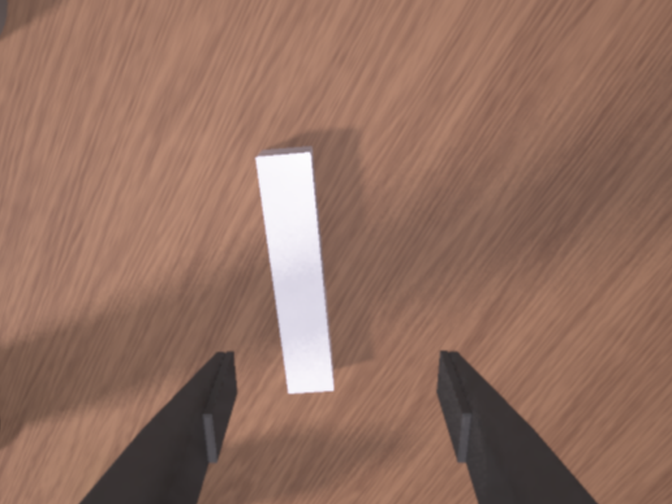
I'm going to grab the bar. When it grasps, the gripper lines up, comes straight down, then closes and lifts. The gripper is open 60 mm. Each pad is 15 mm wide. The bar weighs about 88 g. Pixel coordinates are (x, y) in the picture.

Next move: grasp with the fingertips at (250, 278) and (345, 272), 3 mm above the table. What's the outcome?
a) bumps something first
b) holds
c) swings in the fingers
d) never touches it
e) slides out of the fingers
b
